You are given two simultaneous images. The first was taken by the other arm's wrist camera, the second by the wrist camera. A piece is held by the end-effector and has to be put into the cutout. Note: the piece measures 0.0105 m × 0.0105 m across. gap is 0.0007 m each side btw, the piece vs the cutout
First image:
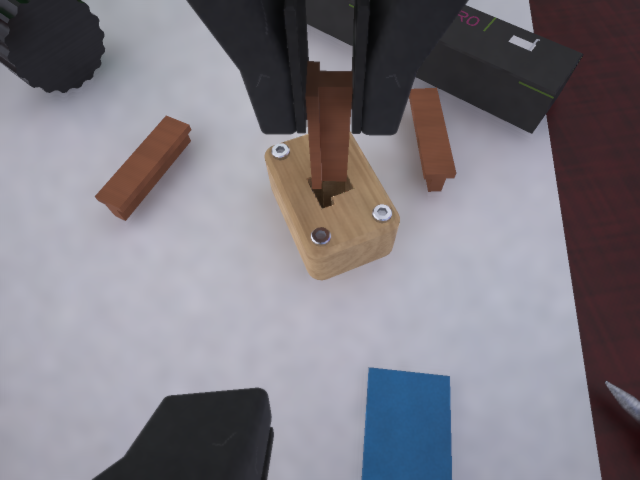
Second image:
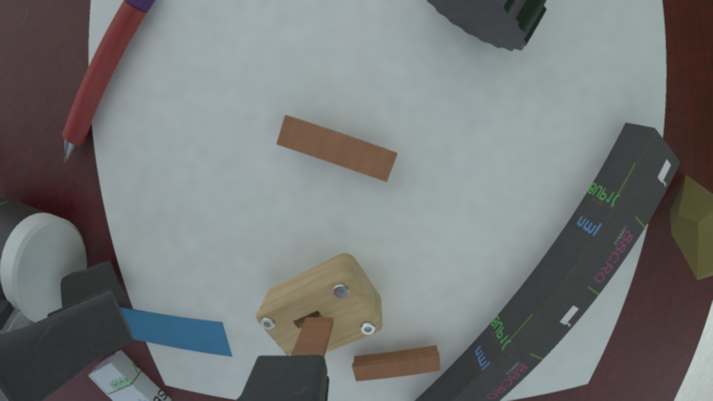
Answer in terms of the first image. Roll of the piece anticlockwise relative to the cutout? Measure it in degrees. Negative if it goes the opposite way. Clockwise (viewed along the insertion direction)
-24
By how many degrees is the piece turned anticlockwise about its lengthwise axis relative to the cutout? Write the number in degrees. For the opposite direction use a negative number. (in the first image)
-24
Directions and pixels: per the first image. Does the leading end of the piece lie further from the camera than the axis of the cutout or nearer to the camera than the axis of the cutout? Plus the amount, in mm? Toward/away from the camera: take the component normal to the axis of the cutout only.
3.5 mm further
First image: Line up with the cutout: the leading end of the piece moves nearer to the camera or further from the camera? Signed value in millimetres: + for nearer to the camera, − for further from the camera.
3.5
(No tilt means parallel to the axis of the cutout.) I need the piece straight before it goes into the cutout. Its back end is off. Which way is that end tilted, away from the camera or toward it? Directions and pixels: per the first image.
Toward the camera.
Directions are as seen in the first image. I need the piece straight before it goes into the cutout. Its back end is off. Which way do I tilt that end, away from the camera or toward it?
Away from the camera.
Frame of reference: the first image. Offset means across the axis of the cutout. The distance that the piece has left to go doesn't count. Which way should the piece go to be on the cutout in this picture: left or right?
right
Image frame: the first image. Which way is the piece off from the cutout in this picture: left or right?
left
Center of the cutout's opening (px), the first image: [332, 187]
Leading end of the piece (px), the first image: [329, 174]
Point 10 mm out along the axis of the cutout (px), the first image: [332, 167]
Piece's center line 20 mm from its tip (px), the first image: [329, 134]
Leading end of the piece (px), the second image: [321, 328]
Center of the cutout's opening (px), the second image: [313, 327]
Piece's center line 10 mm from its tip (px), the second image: [315, 345]
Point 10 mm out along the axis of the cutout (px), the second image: [309, 343]
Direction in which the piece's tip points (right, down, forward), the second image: [0.11, -0.31, 0.95]
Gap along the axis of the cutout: 1.8 mm
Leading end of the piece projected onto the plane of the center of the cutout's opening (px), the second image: [321, 325]
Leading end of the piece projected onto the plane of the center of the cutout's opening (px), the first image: [329, 177]
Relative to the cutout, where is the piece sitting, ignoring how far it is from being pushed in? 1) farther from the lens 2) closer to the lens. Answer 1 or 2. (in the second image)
2
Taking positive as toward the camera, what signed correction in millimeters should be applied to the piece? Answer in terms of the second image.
-1.9 mm
